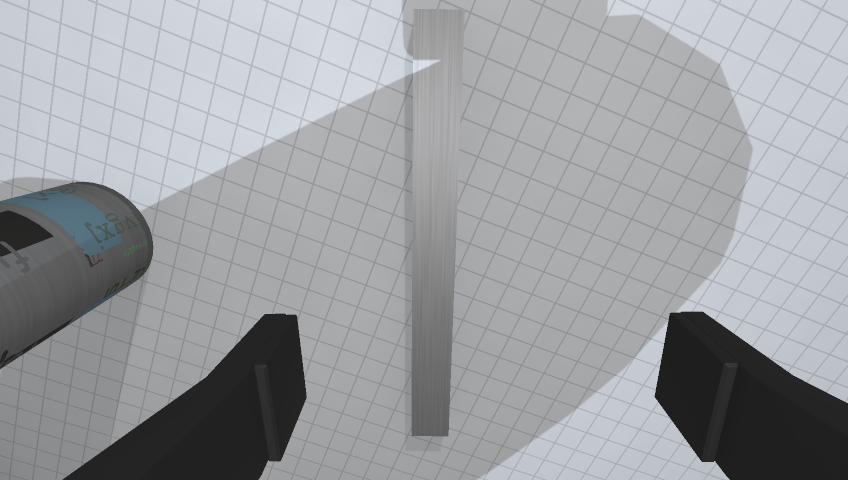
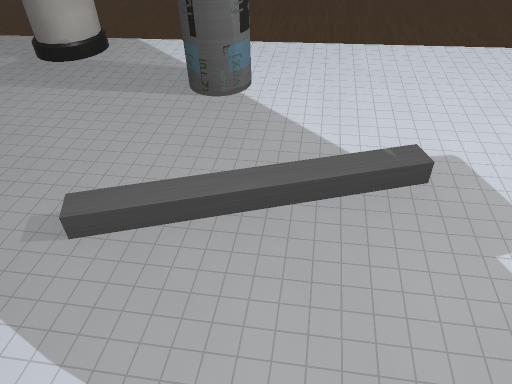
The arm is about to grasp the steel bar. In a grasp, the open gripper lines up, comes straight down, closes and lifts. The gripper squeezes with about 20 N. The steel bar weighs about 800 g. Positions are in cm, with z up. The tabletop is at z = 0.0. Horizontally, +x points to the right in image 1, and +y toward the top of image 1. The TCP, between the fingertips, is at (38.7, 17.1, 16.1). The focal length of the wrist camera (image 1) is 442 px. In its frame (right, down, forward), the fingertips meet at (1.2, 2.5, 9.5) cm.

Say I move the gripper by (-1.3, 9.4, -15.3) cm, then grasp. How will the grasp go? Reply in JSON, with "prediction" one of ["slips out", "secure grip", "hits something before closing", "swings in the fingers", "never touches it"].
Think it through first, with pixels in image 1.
Open fingertips: (346, 3) and (508, 0)
Their height above the table: 0.8 cm
Way in: clear.
The fingers overlap it by 1.0 cm from their tips.
Width at the pads: 2.3 cm
Once gripped, the pads press on it head-on.
Weight: about 800 g
Center of mass: (433, 251), 12.0 cm horizontally from the middle of where it's gripped
That's more twist than the pads can resist.
Answer: {"prediction": "swings in the fingers"}

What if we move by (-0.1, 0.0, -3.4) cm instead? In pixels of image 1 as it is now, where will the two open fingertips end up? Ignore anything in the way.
(330, 289) and (597, 287)

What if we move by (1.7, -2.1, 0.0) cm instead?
(382, 436) and (718, 436)

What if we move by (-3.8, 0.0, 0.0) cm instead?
(128, 355) and (481, 353)

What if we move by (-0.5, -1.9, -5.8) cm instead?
(339, 308) and (557, 307)
